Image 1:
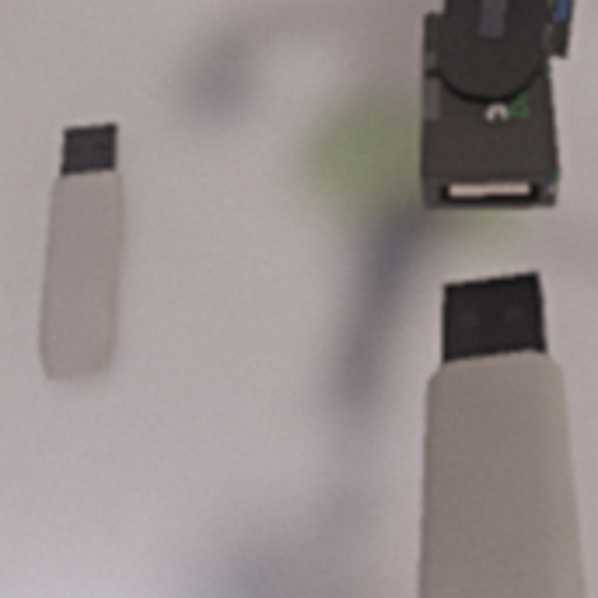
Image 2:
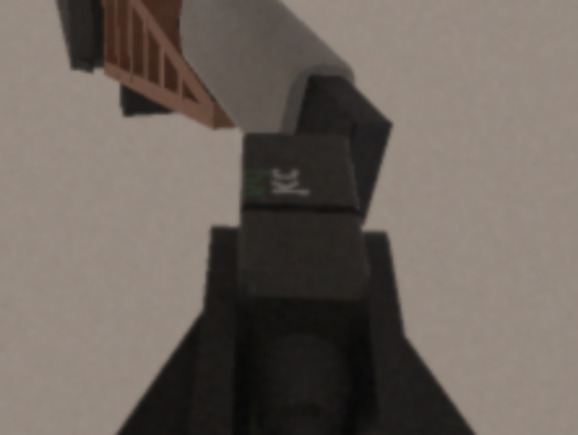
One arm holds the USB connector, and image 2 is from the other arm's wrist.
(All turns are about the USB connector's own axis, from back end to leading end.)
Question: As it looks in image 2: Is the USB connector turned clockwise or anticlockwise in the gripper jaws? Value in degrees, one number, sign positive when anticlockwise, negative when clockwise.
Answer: -11

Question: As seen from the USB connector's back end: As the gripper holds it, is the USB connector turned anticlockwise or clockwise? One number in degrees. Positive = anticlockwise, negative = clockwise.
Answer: 11

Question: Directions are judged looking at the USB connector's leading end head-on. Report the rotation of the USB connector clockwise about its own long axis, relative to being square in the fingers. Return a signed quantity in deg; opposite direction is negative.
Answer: 11

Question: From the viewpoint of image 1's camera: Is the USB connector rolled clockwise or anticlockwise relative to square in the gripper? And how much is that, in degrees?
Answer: Anticlockwise, 11 deg
